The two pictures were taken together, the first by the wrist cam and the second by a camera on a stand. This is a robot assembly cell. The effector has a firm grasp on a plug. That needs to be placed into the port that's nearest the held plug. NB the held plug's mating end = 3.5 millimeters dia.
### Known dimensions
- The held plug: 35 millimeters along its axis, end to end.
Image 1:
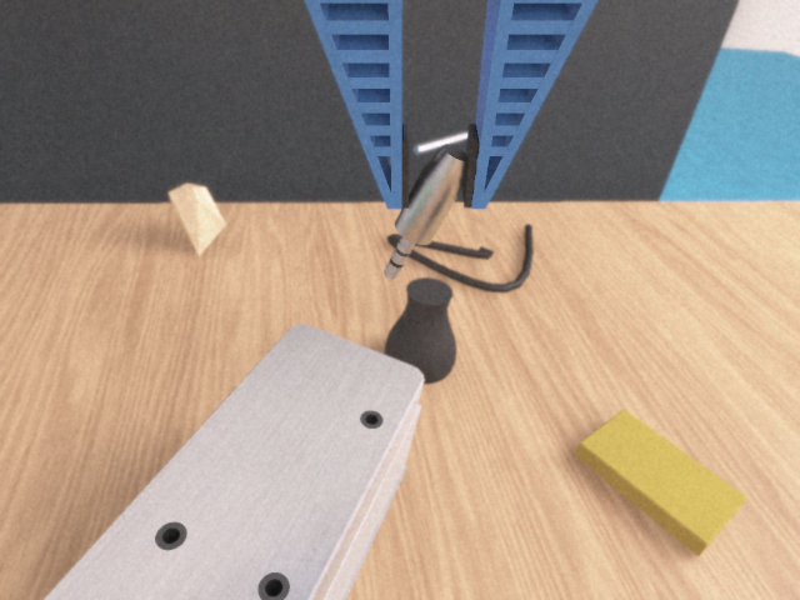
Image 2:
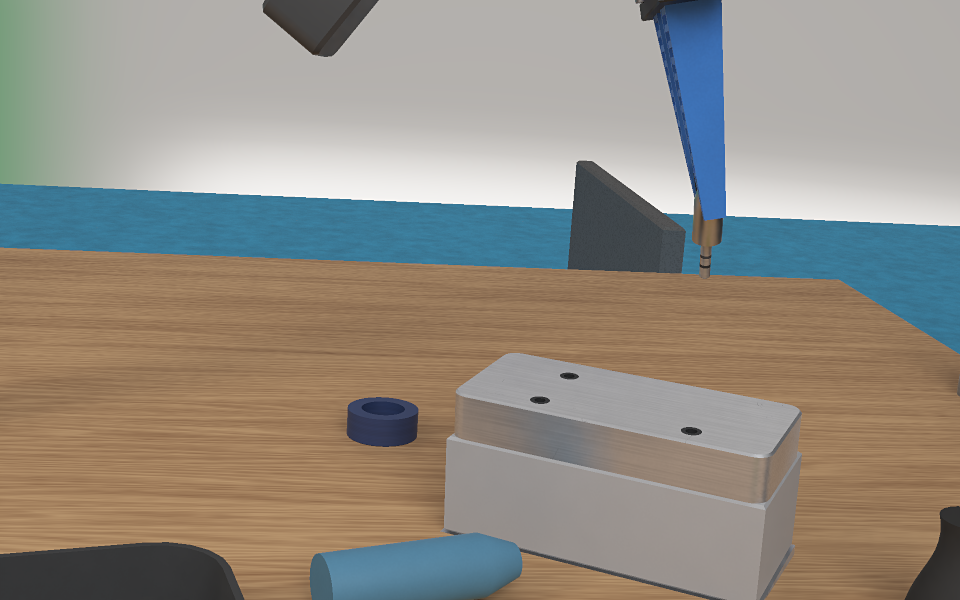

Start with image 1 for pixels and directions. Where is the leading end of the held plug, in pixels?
(389, 275)
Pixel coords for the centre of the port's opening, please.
(371, 419)
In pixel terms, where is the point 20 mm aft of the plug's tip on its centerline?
(424, 210)
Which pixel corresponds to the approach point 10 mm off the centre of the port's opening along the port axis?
(376, 397)
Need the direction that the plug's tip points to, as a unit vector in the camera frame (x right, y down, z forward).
[-0.40, 0.69, 0.60]
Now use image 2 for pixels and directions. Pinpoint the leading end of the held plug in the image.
(704, 276)
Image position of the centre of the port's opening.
(691, 431)
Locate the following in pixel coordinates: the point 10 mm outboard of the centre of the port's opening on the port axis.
(693, 403)
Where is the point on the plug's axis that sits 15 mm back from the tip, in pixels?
(706, 236)
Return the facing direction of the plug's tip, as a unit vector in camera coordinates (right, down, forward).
[0.03, 0.85, 0.53]
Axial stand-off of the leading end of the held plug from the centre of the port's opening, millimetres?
53 mm
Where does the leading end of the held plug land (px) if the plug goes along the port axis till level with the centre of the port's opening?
(691, 428)
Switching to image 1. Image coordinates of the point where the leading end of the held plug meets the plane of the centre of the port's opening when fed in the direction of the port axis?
(362, 418)
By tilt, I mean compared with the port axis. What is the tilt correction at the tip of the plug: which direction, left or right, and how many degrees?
Right, 15°
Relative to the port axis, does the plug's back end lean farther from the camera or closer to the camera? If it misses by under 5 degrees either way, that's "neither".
neither
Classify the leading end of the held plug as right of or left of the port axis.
Left
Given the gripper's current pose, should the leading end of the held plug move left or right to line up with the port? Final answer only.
Right
